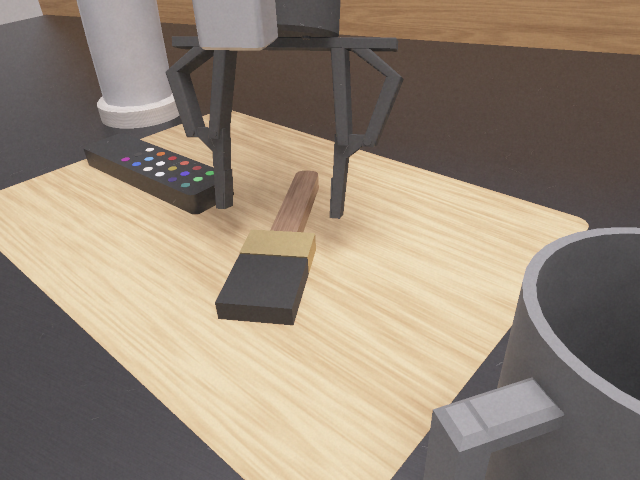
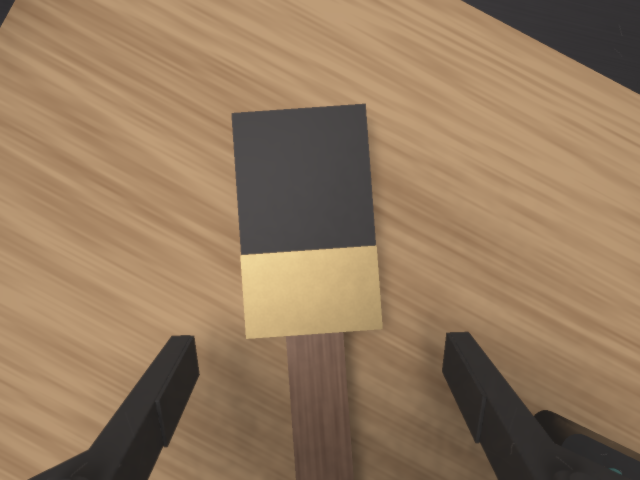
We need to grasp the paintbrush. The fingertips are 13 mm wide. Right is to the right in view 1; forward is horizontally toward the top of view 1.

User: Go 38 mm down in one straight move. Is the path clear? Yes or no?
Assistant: No
